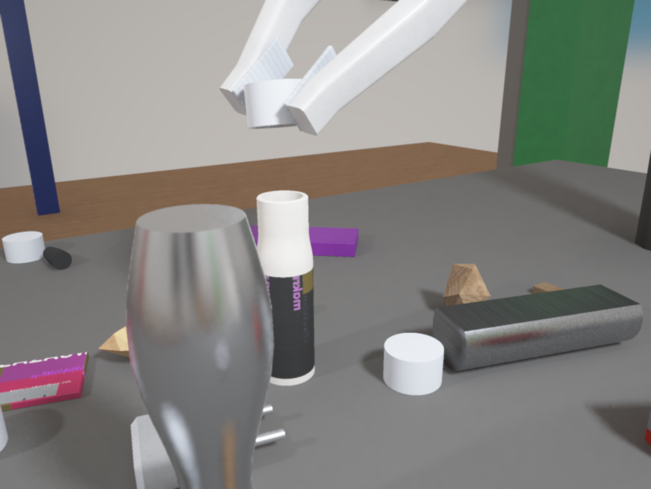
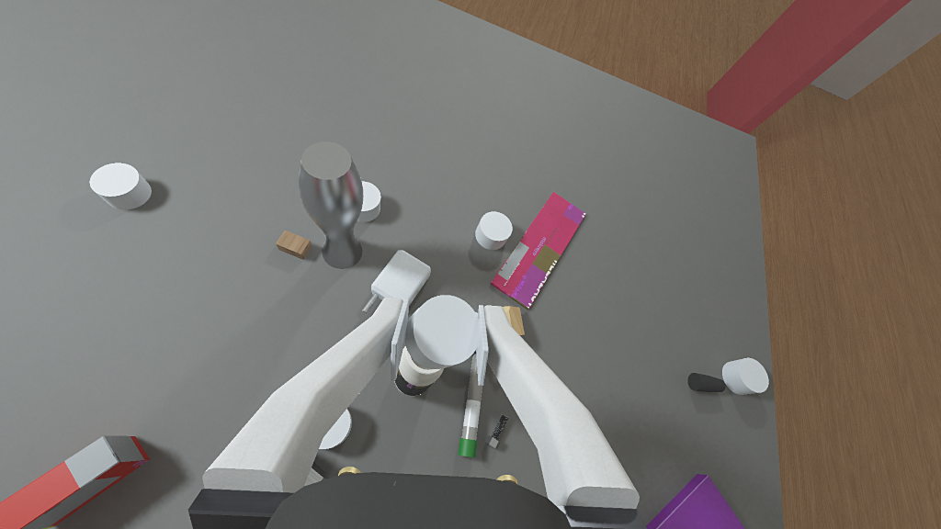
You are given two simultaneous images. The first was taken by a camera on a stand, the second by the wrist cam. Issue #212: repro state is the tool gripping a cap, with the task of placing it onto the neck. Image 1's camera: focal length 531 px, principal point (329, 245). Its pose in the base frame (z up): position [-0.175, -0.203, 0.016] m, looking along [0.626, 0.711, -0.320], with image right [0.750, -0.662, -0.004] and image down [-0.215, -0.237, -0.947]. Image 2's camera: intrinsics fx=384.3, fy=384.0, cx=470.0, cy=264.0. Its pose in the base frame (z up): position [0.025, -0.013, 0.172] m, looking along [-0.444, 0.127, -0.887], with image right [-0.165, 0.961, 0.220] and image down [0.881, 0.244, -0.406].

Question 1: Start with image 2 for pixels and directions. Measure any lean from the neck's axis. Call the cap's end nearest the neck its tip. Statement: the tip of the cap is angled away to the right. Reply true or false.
false
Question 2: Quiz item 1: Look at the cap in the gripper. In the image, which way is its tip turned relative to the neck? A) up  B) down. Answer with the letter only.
A
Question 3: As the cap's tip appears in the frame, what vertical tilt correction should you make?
Tip tilted down
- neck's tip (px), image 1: (282, 196)
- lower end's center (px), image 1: (280, 126)
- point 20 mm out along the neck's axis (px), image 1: (280, 155)
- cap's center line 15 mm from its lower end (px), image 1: (277, 93)
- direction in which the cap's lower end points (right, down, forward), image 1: [0.08, 0.98, 0.19]
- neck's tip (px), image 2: (428, 351)
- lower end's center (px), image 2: (435, 336)
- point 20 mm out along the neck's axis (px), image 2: (433, 343)
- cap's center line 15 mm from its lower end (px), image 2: (445, 330)
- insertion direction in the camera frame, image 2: [-0.22, 0.41, 0.89]
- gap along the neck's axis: 33.7 mm
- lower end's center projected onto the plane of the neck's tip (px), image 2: (427, 350)
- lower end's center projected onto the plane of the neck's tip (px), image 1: (283, 196)
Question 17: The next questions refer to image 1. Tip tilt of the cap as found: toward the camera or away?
As found, the tip is tilted 8° toward the camera.
